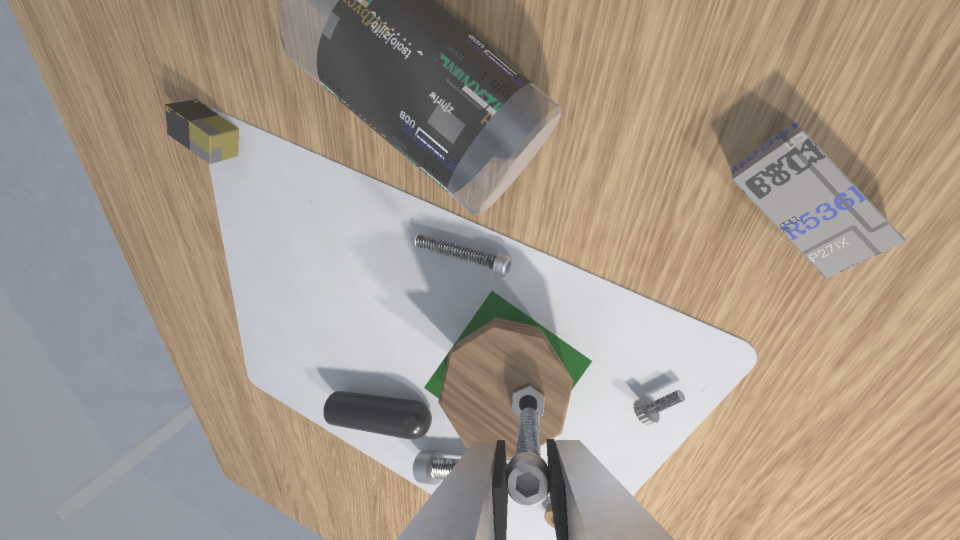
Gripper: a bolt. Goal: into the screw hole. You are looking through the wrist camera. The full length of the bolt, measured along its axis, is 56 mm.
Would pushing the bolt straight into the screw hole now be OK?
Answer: Not yet. Swing the bolt's tail end 2 degrees right, pivoting on its tip. Move the bolt 2 mm away from the camera. Then push it straight in.

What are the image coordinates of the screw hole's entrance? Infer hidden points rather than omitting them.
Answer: (528, 404)

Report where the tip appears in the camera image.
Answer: (529, 416)

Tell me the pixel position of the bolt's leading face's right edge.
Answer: (538, 416)

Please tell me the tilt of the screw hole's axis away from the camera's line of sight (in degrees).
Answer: 16 degrees

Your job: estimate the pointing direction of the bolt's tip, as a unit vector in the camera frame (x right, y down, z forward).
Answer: [0.13, 0.02, 0.99]

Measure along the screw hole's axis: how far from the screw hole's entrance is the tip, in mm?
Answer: 25 mm

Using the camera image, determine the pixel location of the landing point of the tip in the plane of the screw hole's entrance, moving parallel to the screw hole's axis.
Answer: (527, 399)
